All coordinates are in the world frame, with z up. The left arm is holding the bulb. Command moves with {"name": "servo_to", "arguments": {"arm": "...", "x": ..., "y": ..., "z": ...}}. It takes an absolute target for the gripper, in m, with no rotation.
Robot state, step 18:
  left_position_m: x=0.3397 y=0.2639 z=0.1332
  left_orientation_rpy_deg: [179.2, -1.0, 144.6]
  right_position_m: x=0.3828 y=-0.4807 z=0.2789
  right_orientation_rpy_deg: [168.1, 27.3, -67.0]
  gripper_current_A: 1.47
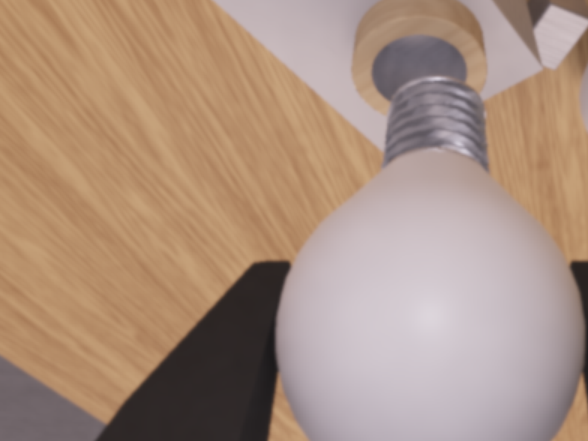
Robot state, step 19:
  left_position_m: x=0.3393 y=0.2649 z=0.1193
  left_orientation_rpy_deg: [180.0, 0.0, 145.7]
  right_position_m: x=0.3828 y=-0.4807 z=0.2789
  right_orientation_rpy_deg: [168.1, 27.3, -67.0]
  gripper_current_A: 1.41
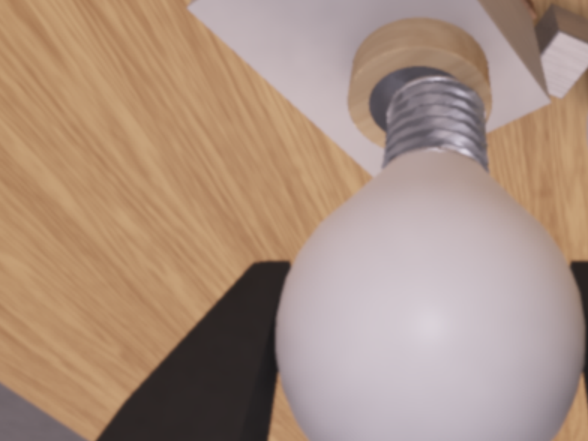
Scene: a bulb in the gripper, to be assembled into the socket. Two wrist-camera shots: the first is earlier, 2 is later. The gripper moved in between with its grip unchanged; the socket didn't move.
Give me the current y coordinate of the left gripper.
0.2649 m

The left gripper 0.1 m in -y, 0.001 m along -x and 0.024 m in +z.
{"name": "servo_to", "arguments": {"arm": "left", "x": 0.3383, "y": 0.1649, "z": 0.1433}}
